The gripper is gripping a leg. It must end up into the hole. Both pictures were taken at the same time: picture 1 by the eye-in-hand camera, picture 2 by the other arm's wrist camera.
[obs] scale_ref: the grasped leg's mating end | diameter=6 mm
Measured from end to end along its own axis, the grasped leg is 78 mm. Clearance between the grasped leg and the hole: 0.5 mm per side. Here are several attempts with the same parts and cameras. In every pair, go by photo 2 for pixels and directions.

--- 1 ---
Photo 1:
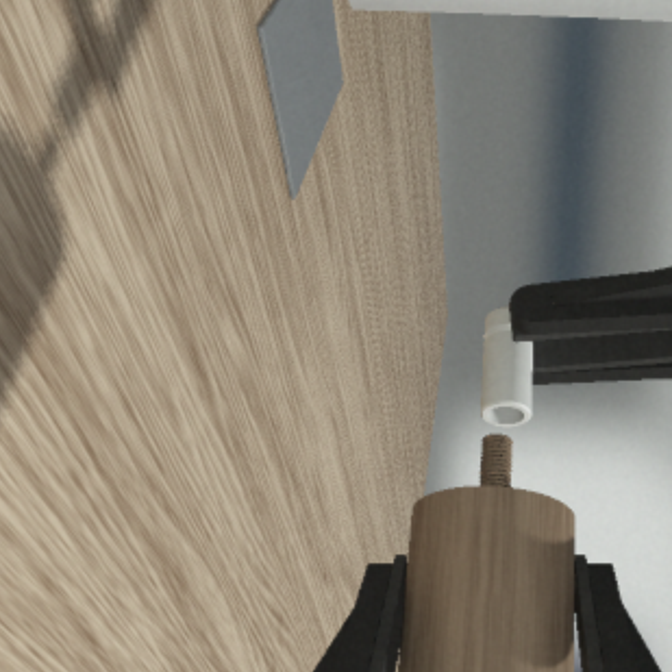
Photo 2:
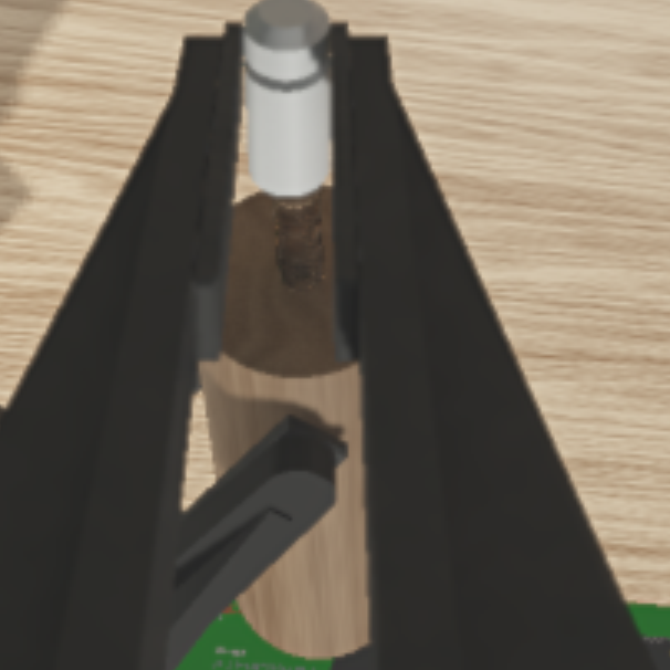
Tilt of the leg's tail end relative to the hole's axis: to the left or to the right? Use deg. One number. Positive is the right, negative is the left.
2.1

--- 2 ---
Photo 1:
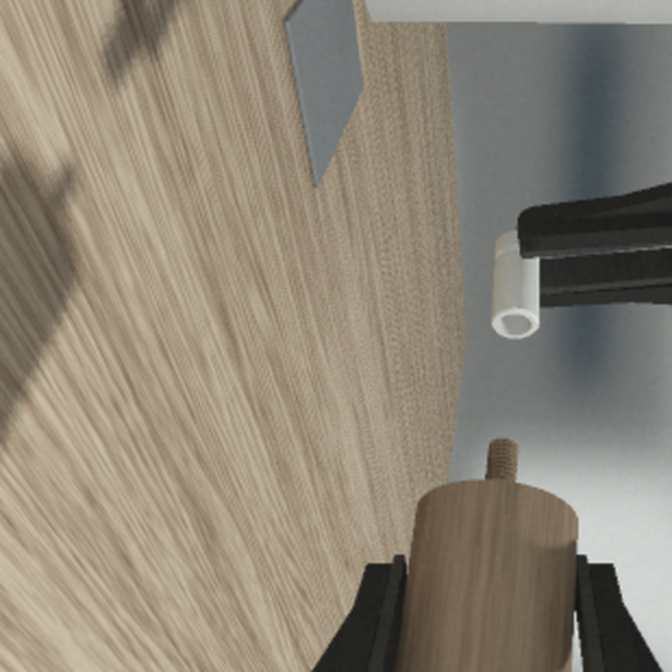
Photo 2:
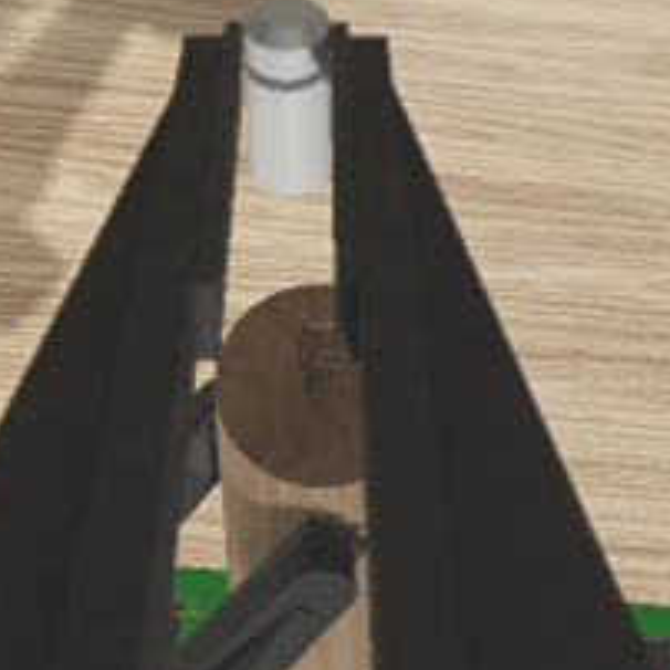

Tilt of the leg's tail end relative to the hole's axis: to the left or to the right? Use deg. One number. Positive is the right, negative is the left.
-0.6

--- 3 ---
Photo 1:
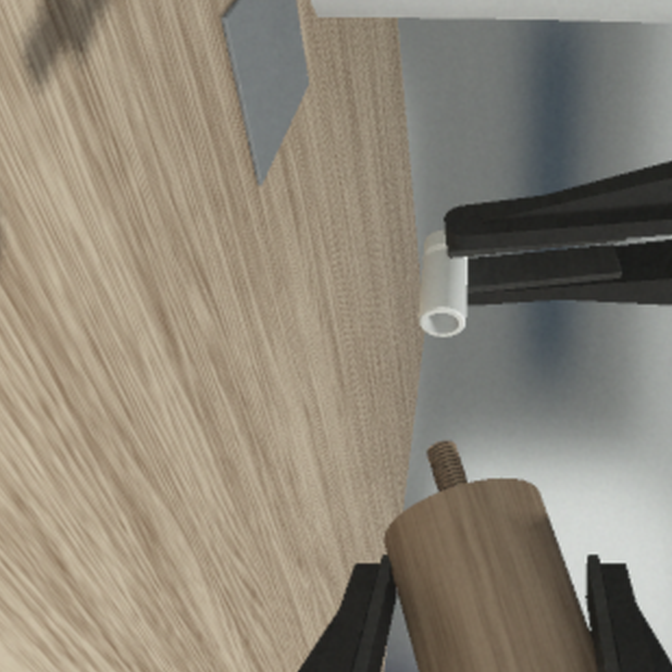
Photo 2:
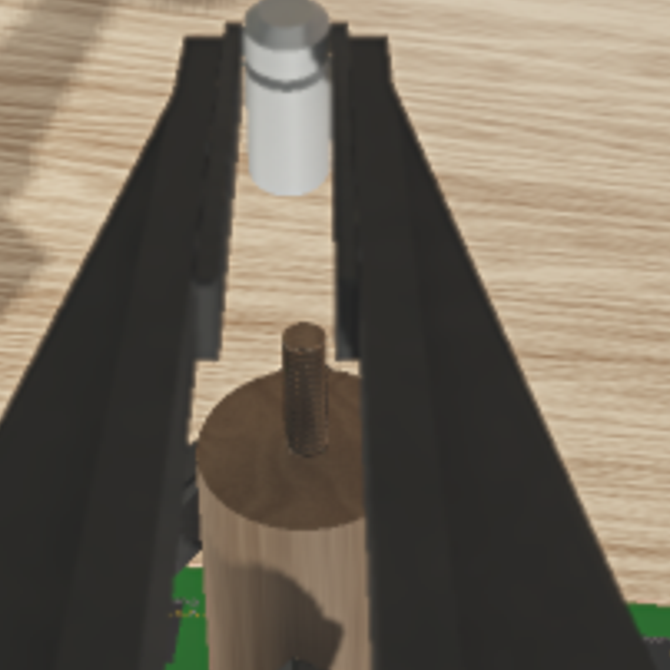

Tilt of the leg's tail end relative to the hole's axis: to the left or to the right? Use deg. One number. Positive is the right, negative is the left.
1.0

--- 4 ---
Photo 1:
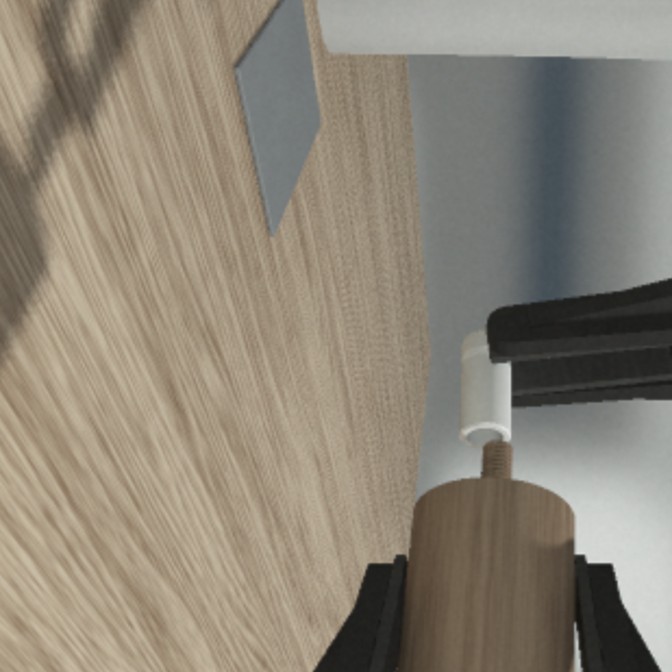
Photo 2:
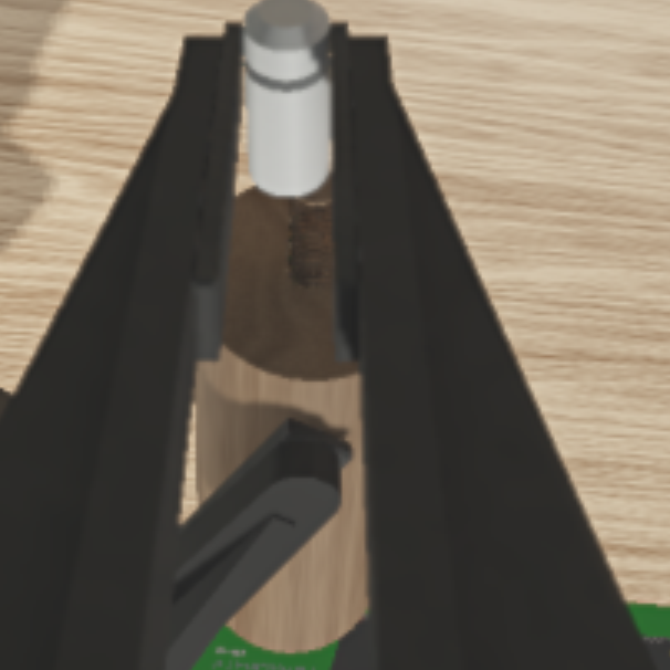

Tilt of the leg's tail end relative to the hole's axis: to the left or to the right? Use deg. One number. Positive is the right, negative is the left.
-3.0

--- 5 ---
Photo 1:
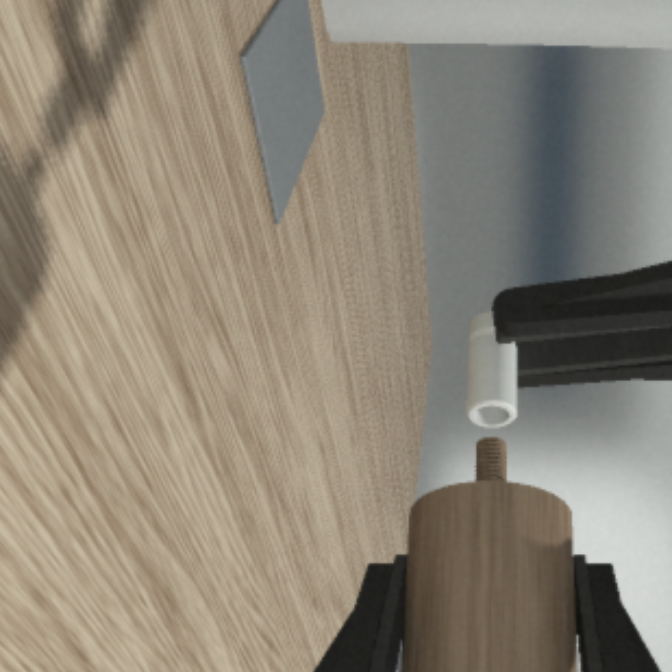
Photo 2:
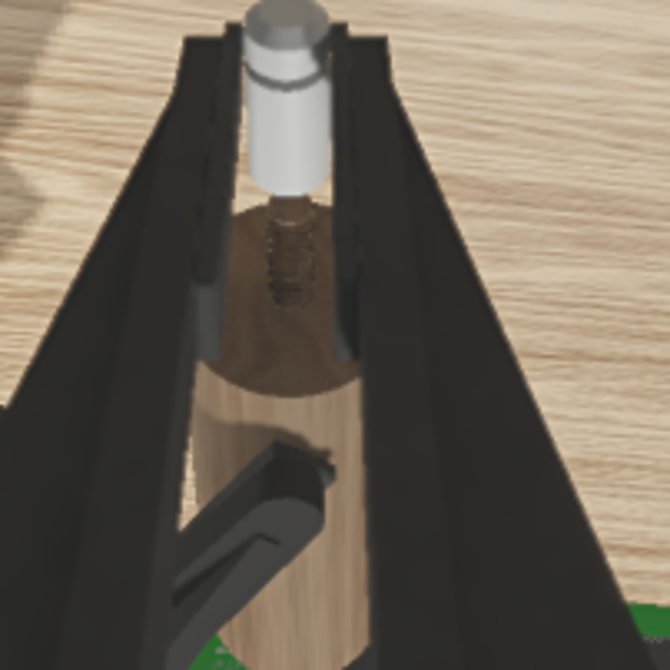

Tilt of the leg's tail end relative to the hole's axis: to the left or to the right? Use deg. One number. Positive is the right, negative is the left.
0.0
